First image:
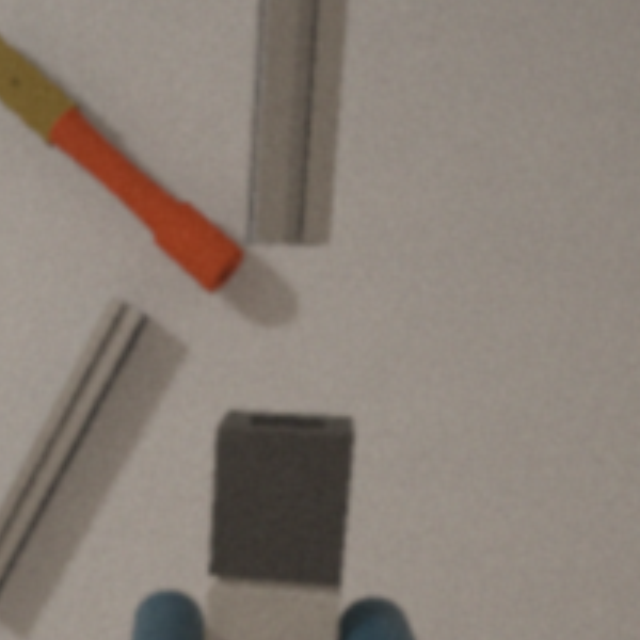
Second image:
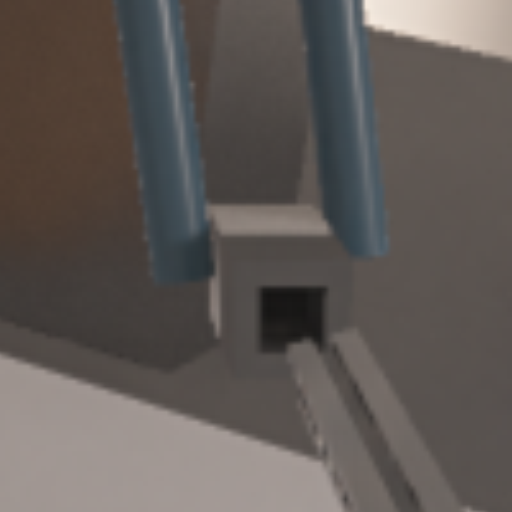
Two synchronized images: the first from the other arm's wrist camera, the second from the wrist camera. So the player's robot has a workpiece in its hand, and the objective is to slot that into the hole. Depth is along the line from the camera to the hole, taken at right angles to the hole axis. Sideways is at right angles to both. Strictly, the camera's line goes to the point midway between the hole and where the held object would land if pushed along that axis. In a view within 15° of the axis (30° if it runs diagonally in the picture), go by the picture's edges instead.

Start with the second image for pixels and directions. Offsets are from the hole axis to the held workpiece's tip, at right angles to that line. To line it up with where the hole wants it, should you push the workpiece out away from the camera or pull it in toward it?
Pull in

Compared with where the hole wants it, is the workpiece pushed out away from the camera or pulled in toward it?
Pushed out

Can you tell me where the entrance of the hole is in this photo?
[292, 319]

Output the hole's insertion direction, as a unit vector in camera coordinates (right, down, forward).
[-0.11, -0.37, 0.92]

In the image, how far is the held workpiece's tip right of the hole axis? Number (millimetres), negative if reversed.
1.3

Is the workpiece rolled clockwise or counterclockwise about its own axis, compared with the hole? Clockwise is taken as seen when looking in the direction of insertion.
counterclockwise

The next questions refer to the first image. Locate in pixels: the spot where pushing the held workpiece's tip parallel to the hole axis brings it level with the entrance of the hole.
[273, 420]

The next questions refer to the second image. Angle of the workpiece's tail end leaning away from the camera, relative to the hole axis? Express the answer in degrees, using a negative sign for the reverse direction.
1

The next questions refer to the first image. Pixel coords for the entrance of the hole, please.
[287, 421]

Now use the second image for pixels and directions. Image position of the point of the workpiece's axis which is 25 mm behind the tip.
[358, 429]

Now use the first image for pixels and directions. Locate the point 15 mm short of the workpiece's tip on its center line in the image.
[292, 126]

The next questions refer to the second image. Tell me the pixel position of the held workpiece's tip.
[328, 369]

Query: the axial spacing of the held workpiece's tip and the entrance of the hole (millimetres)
24.1

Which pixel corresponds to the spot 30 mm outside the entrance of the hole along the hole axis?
[320, 374]

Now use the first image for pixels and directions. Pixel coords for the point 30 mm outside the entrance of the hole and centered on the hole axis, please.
[303, 199]

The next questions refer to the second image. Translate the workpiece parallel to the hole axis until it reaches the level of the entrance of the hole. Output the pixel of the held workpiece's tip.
[305, 326]

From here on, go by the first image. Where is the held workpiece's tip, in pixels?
[285, 244]
